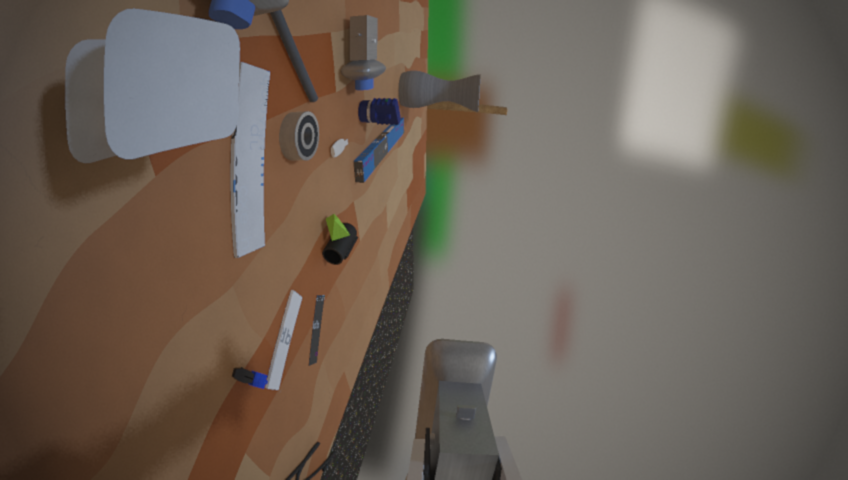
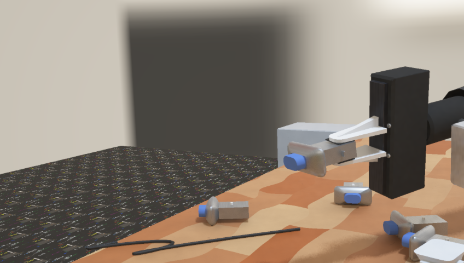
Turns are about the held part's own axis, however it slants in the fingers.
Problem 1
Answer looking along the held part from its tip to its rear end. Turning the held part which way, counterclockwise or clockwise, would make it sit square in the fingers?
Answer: Clockwise
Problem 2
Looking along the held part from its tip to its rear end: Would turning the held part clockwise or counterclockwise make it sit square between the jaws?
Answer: Clockwise
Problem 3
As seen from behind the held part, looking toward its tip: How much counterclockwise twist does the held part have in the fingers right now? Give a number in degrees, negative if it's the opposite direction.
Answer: -7
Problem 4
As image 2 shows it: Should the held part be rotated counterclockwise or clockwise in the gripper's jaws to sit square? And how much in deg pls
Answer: 7 degrees clockwise
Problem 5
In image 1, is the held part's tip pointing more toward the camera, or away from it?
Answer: Away
